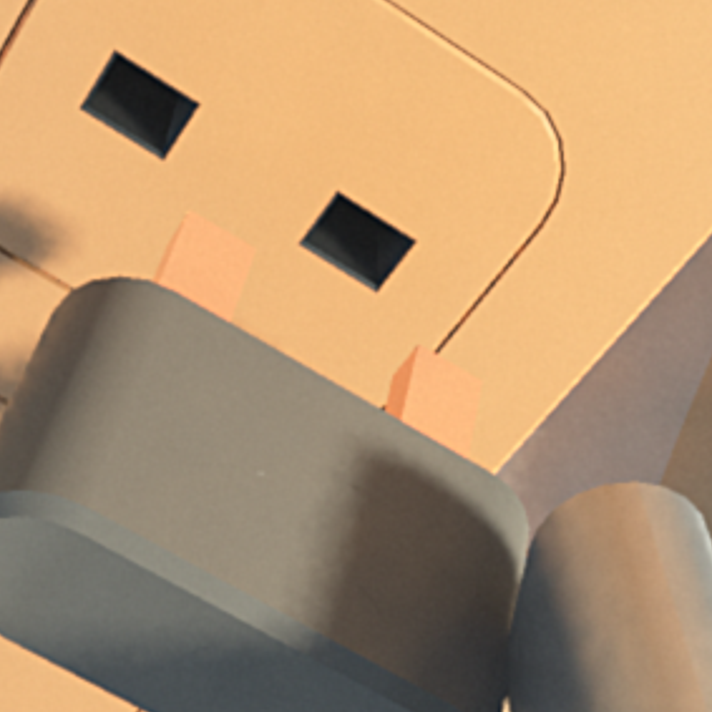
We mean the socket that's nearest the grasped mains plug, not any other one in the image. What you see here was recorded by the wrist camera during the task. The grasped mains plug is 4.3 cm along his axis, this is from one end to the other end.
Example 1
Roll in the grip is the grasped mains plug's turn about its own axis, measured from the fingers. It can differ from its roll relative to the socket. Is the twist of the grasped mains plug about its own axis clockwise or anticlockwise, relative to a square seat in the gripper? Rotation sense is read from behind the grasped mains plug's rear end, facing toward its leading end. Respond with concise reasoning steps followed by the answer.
Across its leading end, its midline runs from (179, 224) to (469, 392)
Square in the fingers, that would run from (161, 280) to (496, 339)
So it's rolled about 24° clockwise
Answer: Clockwise

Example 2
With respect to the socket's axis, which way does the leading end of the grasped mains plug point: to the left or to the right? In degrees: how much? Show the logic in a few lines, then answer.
Leading end at (326, 309)
30 mm back along its center line: (255, 551)
If it were straight, that would be at (309, 514)
The difference has a component of 47.9 px to the left
At about 14.15 px/mm, that's 47.9 / 14.15 = 3.4 mm
Its rear end leans asin(3.4 / 30) = 7° that way, so its leading end points to the right
Answer: Right, 7 degrees

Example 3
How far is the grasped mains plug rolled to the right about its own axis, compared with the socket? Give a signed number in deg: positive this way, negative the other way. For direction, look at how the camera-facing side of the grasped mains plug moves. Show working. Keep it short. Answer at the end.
Across its leading end, its midline runs from (179, 224) to (469, 392)
Matched to the socket, that would run from (183, 218) to (464, 397)
So it's rolled about 3° to the left
Answer: -3

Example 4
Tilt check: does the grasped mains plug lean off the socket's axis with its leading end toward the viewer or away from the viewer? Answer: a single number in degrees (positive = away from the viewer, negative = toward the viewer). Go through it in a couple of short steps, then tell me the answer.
If it were straight, the grasped mains plug would be seen about 28° from end-on
It's seen about 36° from end-on
Its rear end leans 36 - 28 = 8° away from the viewer, so its leading end points toward the viewer
Answer: -8

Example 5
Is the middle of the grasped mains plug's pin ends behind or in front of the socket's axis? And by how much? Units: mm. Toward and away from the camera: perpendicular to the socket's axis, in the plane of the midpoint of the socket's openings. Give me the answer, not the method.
Behind, 6.9 mm

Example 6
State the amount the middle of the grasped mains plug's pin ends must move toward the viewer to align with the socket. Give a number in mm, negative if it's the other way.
6.9

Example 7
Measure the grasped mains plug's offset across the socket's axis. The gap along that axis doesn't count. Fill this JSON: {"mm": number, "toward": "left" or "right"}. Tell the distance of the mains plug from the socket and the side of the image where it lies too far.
{"mm": 7.8, "toward": "right"}

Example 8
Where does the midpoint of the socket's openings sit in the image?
(250, 175)

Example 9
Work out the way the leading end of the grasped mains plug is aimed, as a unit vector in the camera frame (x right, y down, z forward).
[0.23, -0.69, 0.68]

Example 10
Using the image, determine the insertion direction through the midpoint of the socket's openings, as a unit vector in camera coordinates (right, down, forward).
[0.11, -0.61, 0.78]

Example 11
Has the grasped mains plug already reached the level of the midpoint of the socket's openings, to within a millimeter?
No

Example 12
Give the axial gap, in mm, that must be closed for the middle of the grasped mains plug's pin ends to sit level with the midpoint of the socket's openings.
9.0 mm

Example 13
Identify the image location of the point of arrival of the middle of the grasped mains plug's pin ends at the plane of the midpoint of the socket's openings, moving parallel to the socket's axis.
(331, 260)
